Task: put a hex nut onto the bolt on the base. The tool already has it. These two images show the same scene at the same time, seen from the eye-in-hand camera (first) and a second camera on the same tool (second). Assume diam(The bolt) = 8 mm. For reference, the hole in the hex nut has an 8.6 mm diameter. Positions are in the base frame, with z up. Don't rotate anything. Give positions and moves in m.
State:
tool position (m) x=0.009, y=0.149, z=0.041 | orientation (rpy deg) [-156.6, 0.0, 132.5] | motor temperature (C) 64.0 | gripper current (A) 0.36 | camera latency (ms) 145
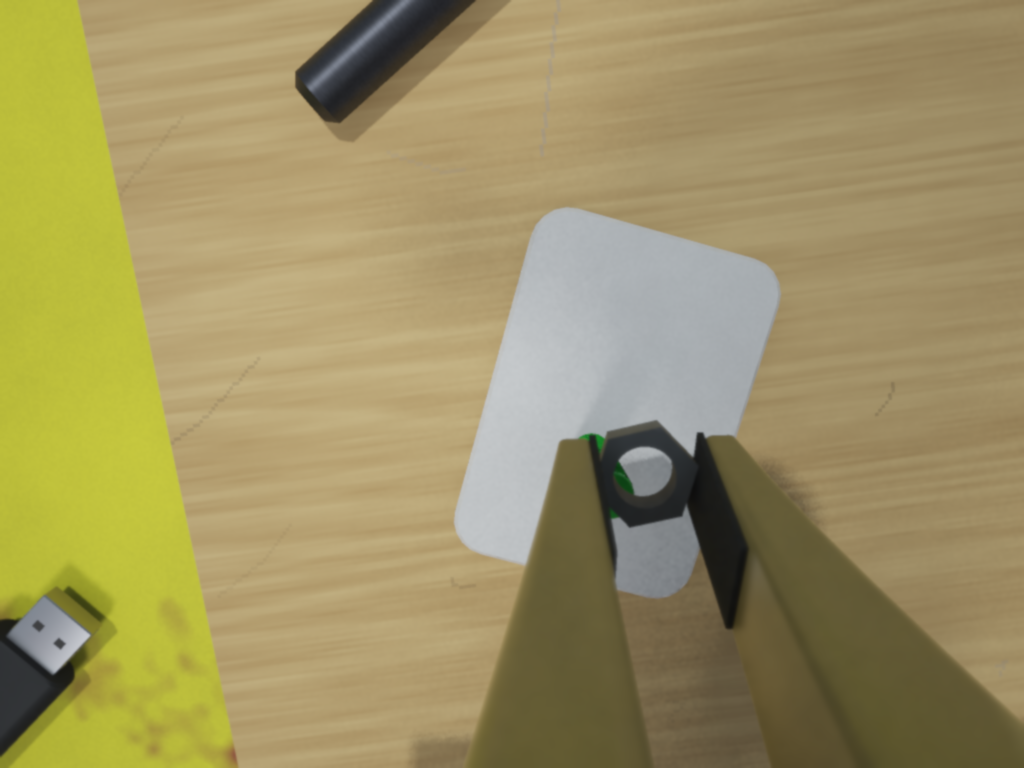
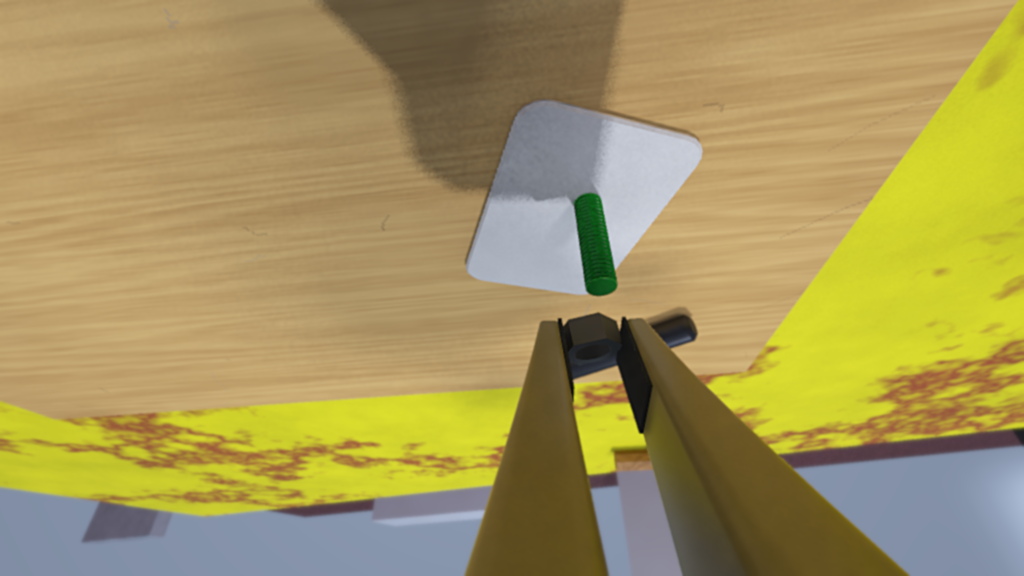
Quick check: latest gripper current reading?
0.36 A
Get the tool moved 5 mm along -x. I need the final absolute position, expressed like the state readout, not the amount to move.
x=0.004, y=0.149, z=0.041
